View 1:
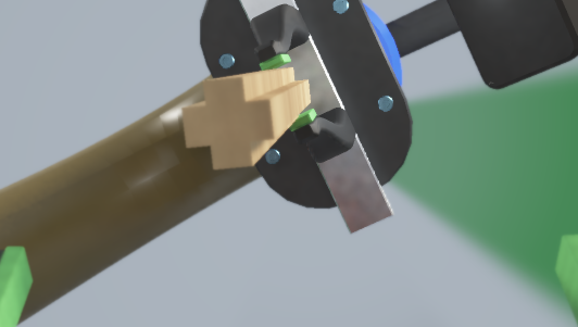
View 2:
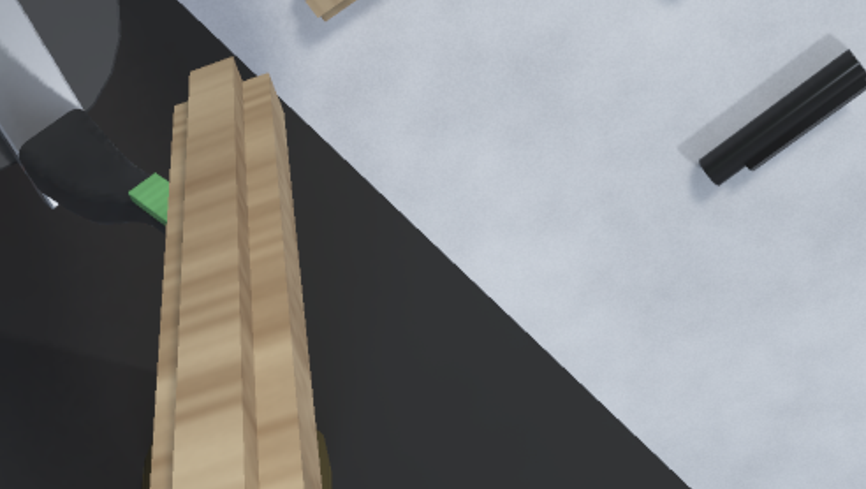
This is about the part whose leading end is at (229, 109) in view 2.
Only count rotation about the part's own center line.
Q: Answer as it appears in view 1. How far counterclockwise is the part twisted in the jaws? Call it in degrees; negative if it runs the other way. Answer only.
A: -20
